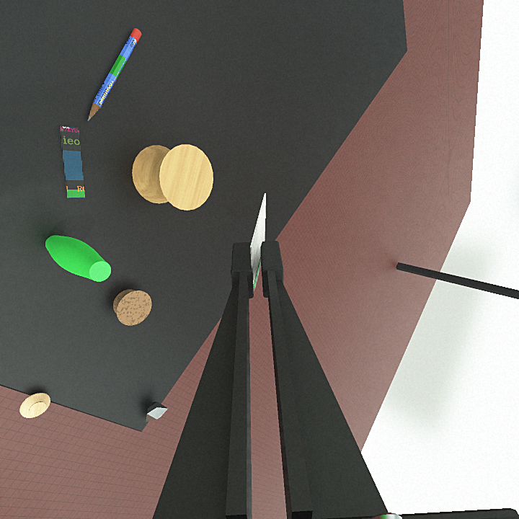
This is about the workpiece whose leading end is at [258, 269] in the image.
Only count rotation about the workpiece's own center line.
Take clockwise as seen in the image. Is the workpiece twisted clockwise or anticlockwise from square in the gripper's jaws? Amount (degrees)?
16 deg clockwise
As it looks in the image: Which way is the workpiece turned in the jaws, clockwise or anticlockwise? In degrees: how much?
16 deg clockwise
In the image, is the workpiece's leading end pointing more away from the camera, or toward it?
away
